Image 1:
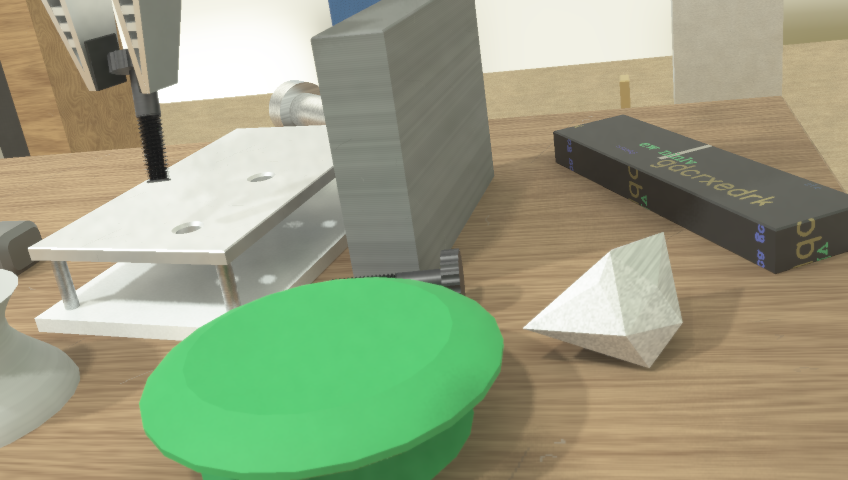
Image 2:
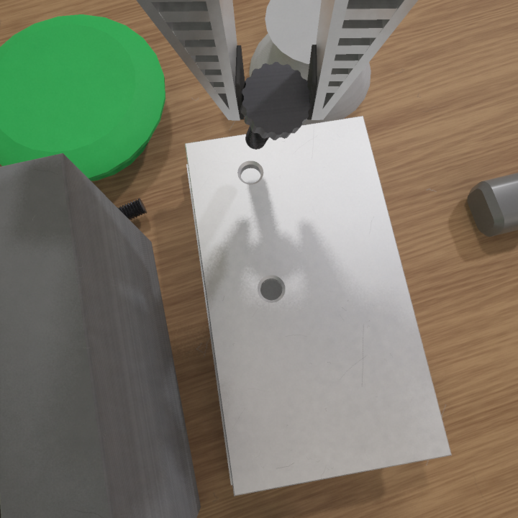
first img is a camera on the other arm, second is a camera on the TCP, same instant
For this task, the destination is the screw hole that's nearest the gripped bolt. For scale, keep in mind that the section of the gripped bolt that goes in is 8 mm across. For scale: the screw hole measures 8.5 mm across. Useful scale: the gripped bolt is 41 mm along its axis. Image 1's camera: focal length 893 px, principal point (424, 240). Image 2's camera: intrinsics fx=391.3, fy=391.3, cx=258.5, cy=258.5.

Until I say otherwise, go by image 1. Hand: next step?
Tilt the gripped bolt's back end 5.5° left and 17.1° to the near side, pivoting on its bottom. Move the gripped bolt 0.5 cm right and 0.2 cm to the far side. Then guide it straight in.
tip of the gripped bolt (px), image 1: (159, 181)
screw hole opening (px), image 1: (187, 227)
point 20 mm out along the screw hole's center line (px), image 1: (173, 170)
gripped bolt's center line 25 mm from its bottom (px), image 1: (146, 103)
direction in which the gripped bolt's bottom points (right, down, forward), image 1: [0.13, 0.99, 0.07]
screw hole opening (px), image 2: (250, 172)
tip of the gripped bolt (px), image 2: (255, 139)
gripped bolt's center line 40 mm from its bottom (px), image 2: (276, 100)
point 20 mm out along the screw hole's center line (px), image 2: (249, 147)
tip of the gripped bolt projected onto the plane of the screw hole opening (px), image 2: (256, 161)
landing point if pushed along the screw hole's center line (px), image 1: (172, 232)

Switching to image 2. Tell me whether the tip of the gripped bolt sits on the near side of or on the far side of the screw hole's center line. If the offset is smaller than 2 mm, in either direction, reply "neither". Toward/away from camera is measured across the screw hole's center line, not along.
far side

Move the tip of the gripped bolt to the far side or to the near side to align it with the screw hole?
near side

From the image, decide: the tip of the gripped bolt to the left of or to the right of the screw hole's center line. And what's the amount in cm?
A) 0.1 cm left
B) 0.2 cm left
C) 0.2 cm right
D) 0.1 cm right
C

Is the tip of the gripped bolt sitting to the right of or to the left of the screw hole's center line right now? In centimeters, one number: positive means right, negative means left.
0.2
